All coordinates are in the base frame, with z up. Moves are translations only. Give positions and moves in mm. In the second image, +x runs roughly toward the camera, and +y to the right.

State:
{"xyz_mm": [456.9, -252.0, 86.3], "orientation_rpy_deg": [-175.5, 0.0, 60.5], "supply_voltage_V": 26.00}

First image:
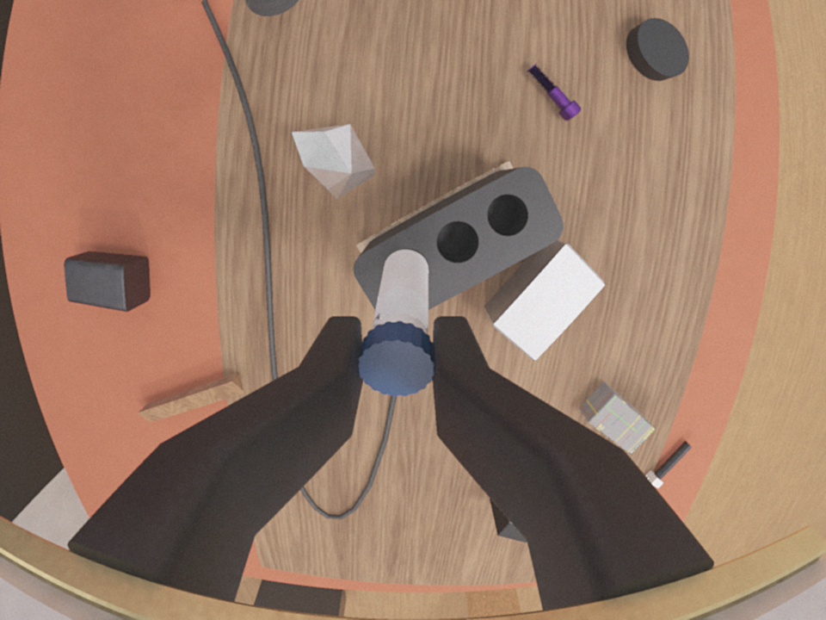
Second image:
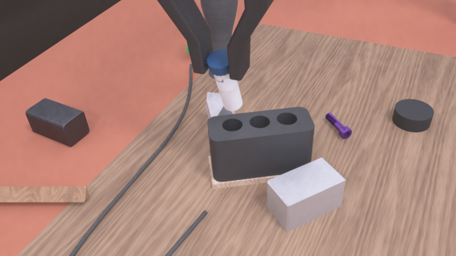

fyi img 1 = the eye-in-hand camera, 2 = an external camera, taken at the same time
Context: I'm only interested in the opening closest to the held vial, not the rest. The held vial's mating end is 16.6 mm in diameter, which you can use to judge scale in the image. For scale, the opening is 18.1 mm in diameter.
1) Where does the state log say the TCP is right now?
[456.9, -252.0, 86.3]

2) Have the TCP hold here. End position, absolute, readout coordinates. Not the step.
[456.9, -252.0, 86.3]
